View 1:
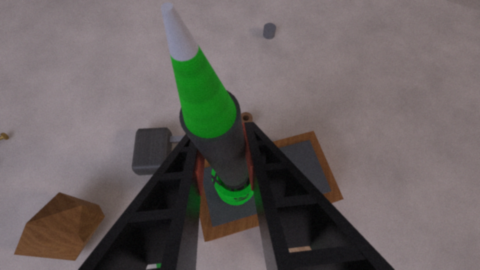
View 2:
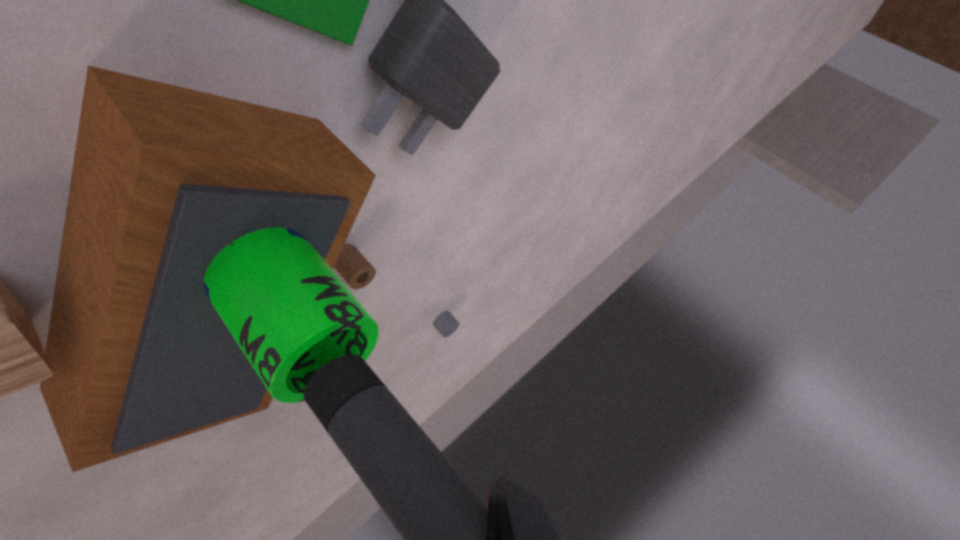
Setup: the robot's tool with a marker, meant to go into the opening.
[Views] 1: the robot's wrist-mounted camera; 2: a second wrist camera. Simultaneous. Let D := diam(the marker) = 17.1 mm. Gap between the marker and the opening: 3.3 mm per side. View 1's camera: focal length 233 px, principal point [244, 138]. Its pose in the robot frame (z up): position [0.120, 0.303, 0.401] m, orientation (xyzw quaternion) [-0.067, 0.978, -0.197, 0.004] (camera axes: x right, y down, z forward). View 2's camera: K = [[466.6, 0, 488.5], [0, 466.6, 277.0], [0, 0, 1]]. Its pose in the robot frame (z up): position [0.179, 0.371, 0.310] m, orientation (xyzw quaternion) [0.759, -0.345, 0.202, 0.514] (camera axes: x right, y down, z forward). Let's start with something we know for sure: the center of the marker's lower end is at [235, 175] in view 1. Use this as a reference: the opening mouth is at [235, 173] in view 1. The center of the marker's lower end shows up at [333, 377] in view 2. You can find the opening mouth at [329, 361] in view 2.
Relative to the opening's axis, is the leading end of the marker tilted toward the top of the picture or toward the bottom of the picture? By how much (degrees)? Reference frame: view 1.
up, 3°
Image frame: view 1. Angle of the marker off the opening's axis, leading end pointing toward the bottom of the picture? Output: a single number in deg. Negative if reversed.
-3
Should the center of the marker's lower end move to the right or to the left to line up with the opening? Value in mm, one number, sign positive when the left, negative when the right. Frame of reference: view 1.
0
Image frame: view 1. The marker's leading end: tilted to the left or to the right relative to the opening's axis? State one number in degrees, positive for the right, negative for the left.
3
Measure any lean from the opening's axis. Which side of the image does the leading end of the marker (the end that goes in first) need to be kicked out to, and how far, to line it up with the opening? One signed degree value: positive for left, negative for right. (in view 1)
3°
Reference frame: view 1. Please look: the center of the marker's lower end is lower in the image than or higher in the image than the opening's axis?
lower
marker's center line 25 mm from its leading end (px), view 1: [231, 166]
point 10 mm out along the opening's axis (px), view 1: [234, 169]
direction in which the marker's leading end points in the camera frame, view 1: [0.04, 0.34, 0.94]
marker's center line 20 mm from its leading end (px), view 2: [377, 434]
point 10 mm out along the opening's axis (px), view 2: [349, 389]
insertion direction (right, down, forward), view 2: [-0.66, -0.64, 0.39]
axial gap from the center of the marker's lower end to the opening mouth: 5 mm
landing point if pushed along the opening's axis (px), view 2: [322, 362]
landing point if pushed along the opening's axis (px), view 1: [235, 177]
